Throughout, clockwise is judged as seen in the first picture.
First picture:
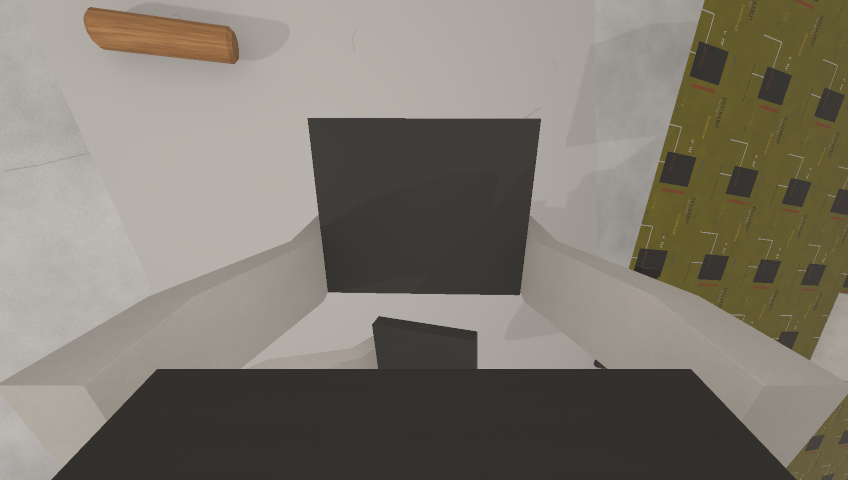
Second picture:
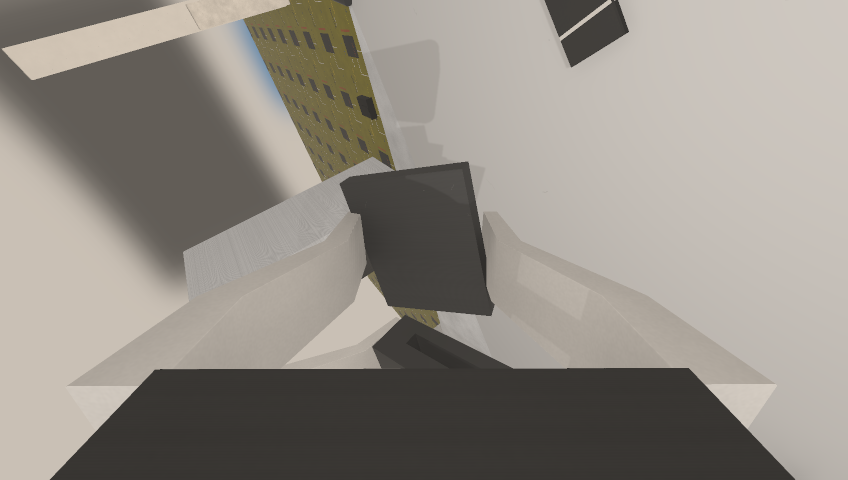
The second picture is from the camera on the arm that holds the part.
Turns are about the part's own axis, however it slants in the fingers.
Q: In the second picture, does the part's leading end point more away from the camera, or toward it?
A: Away
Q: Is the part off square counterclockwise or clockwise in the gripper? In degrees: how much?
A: 23° counterclockwise
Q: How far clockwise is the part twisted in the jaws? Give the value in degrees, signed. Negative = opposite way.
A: -23
